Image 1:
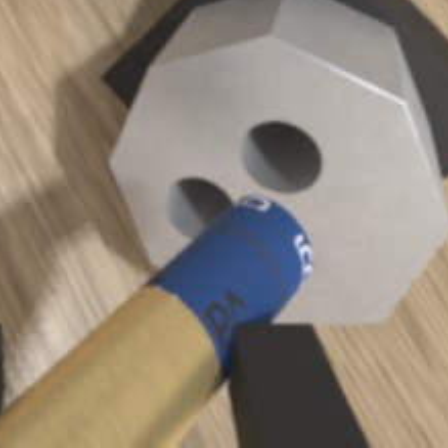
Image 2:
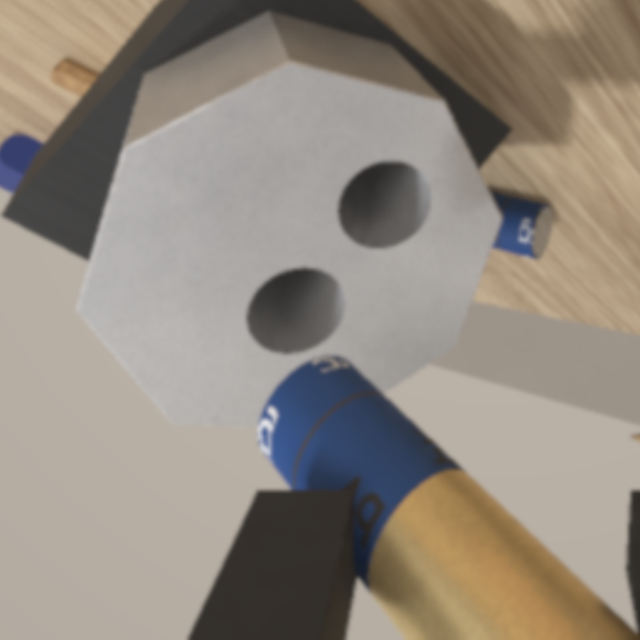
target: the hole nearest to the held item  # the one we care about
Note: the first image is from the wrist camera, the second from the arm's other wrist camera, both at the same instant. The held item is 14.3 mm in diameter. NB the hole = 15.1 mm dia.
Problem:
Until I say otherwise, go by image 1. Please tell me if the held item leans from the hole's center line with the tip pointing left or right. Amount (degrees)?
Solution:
Right, 21 degrees
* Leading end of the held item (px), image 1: (269, 238)
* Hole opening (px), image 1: (280, 157)
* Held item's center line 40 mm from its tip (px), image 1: (85, 435)
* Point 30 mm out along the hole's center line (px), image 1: (256, 271)
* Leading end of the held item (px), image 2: (309, 407)
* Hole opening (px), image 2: (297, 311)
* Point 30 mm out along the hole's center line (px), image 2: (325, 453)
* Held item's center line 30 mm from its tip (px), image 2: (457, 571)
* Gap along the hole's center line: 22.1 mm
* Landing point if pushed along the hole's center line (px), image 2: (290, 310)
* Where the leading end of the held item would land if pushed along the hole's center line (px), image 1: (285, 160)
